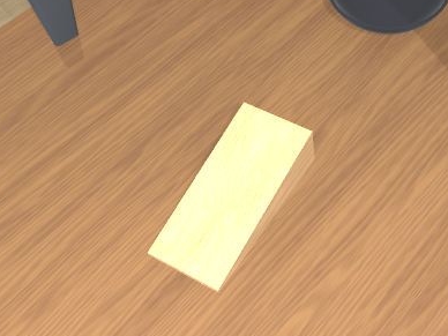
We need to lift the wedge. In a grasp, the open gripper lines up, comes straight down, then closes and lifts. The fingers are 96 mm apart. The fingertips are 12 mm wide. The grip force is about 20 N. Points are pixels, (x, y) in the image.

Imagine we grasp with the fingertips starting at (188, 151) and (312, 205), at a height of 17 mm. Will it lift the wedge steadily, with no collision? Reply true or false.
true
